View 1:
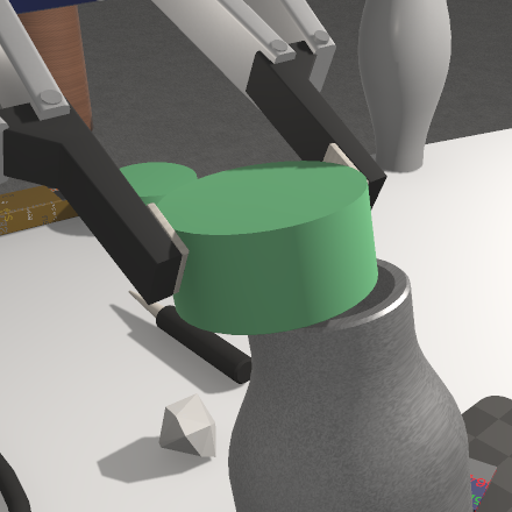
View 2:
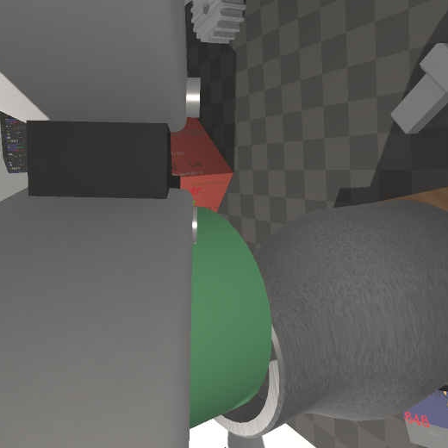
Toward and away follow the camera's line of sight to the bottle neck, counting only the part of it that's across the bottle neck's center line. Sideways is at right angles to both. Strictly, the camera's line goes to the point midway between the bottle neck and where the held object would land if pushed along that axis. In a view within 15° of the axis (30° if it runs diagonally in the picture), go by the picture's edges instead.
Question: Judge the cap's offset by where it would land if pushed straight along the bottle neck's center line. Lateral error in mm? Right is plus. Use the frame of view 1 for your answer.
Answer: -12.1 mm

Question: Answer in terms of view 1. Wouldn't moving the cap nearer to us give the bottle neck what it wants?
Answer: No

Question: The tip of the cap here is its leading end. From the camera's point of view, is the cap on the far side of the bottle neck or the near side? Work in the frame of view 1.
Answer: The near side

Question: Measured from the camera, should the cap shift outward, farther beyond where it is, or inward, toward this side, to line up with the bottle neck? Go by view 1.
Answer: Outward
